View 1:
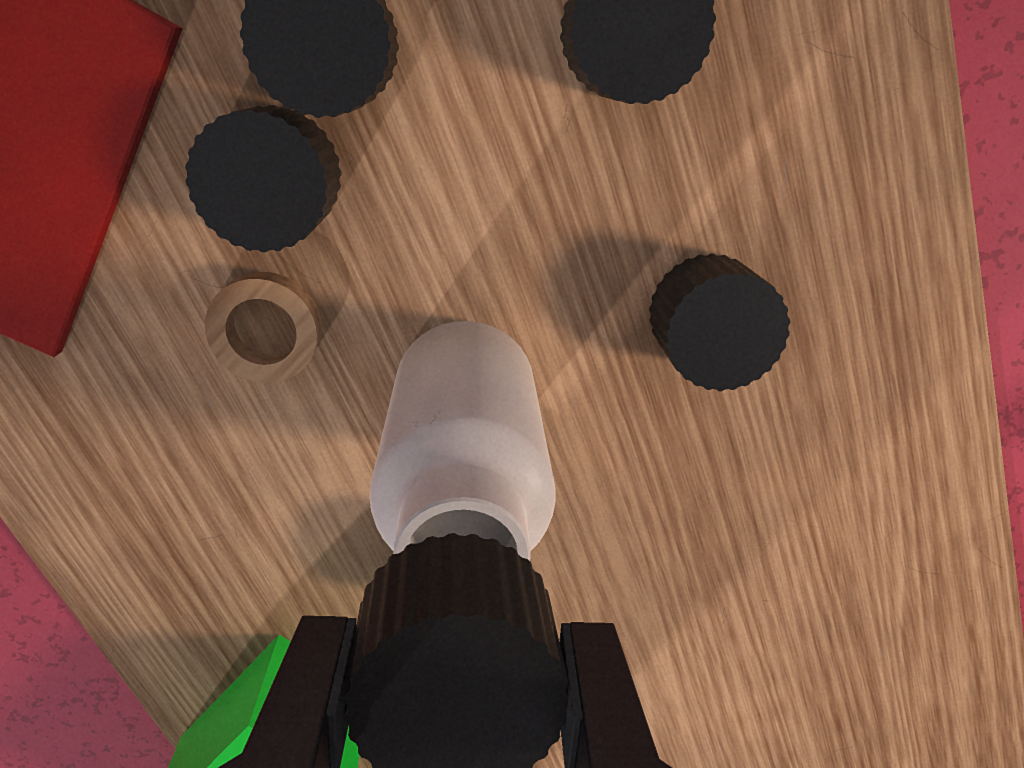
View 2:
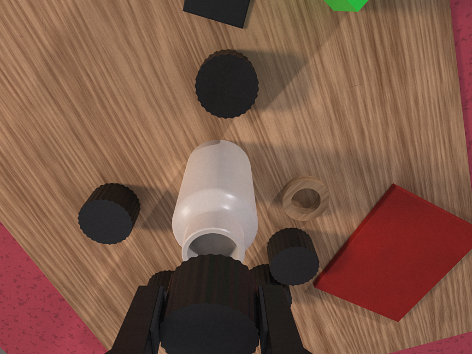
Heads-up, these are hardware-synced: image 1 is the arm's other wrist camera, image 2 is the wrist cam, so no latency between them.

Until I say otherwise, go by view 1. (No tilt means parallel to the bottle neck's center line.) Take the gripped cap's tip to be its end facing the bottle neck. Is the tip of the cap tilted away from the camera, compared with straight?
Yes
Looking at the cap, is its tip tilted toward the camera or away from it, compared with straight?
away
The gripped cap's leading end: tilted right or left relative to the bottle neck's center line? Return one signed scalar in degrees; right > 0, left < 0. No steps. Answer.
-2
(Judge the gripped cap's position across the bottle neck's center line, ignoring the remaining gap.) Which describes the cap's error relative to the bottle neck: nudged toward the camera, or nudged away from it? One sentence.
It's nudged toward the camera.
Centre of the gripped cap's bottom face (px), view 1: (455, 616)
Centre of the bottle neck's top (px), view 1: (462, 557)
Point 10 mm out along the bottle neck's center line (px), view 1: (461, 593)
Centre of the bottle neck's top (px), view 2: (213, 254)
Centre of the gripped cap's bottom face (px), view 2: (213, 287)
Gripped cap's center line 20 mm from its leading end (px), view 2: (208, 337)
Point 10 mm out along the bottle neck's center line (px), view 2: (212, 272)
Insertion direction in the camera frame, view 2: [-0.02, -0.44, 0.90]
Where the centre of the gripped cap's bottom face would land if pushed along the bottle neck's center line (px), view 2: (215, 256)
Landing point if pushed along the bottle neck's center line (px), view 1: (457, 554)
